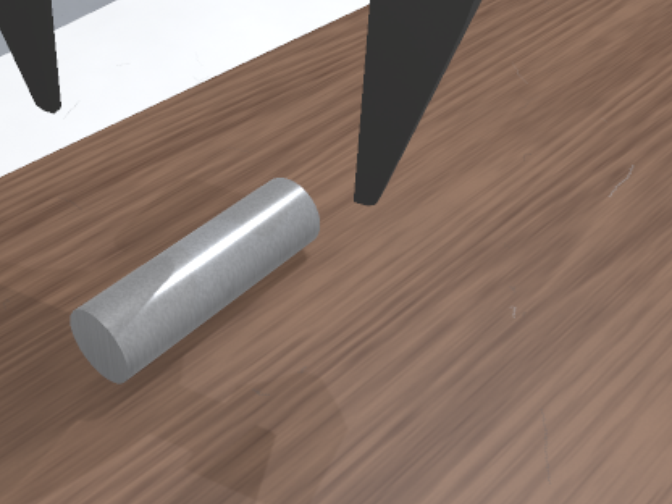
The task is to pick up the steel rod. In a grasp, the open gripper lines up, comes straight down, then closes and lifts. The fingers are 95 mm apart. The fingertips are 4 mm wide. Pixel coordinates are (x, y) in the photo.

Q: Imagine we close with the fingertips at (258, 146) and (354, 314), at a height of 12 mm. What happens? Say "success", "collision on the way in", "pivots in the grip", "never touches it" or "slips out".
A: slips out
